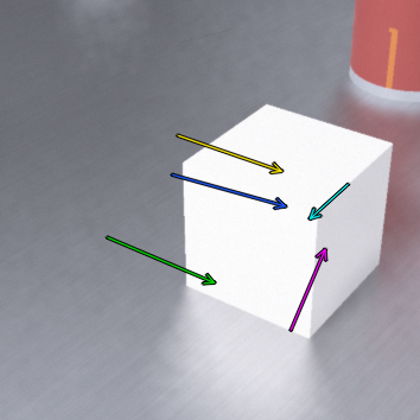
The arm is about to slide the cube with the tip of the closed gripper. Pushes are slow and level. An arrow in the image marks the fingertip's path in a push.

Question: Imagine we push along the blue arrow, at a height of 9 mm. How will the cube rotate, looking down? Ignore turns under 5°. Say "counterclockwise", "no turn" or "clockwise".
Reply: clockwise
